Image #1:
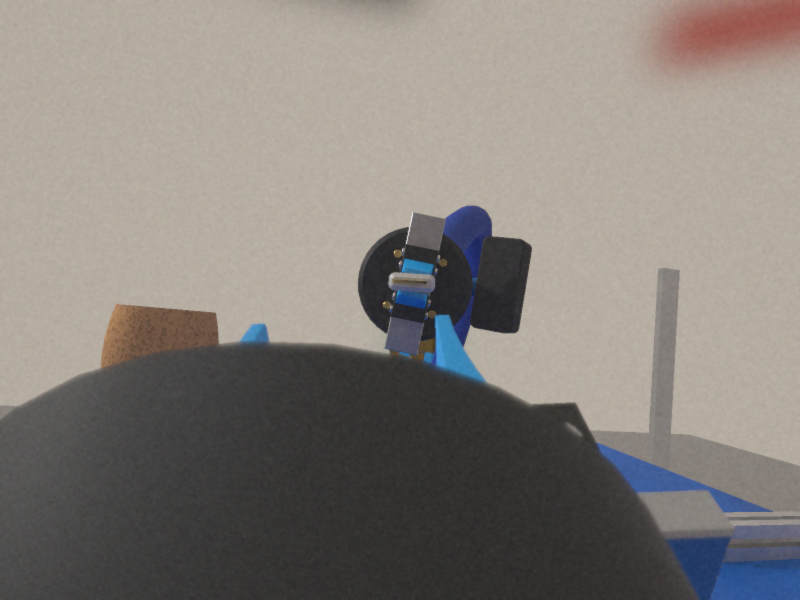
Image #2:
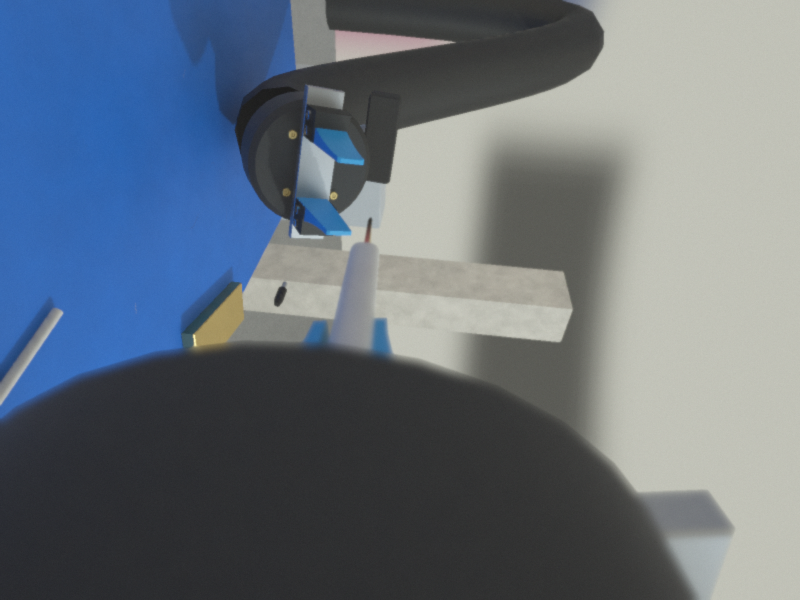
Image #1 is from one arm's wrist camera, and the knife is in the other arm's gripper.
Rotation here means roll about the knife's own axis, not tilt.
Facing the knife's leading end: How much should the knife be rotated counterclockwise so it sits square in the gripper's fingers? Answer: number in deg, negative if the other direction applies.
-8
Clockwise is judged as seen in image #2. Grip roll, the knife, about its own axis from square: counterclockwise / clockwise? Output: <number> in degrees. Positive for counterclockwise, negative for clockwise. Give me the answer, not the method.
-8
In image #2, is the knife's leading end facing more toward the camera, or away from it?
away
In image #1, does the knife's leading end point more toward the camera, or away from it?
toward
